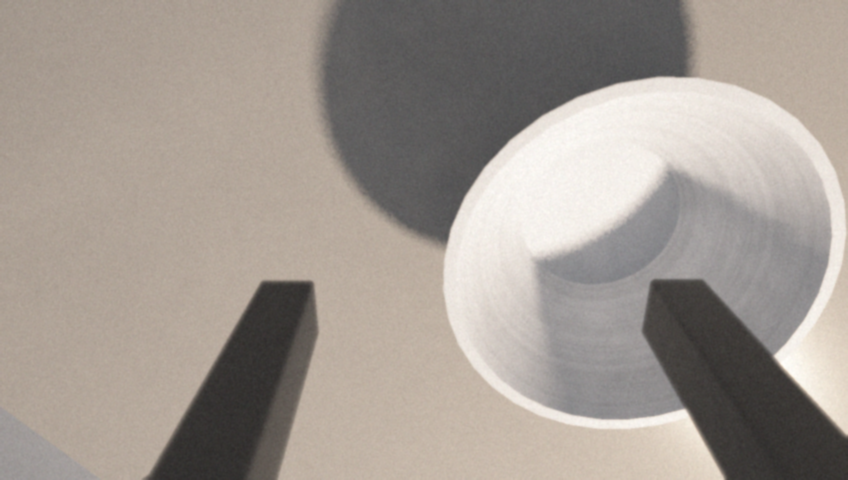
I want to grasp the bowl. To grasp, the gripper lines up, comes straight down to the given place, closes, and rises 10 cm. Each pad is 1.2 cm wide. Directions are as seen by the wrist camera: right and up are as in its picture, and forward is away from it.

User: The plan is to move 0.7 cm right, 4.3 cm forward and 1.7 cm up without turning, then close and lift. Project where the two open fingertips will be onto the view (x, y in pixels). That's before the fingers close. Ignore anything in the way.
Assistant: (374, 223) and (614, 222)

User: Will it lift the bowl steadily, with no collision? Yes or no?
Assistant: No

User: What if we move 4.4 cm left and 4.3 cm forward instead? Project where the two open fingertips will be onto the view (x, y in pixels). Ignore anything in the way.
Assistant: (177, 289) and (415, 288)
